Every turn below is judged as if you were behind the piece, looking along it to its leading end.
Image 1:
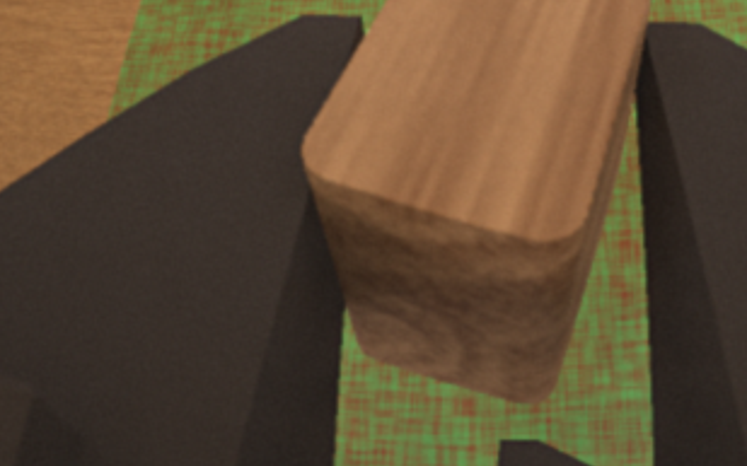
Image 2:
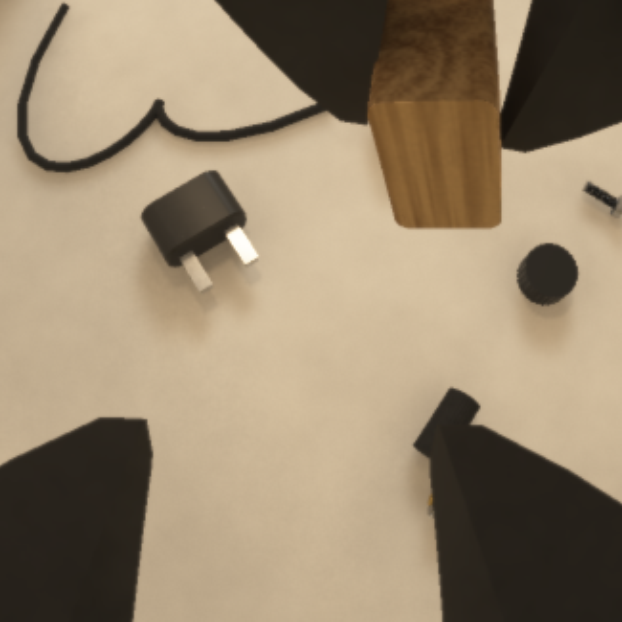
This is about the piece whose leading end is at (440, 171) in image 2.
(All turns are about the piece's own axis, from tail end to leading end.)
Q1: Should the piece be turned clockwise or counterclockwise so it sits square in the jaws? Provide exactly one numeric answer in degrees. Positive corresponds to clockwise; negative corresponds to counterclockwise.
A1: -17
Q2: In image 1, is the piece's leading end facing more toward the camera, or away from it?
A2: Away
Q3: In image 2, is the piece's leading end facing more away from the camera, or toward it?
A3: Toward
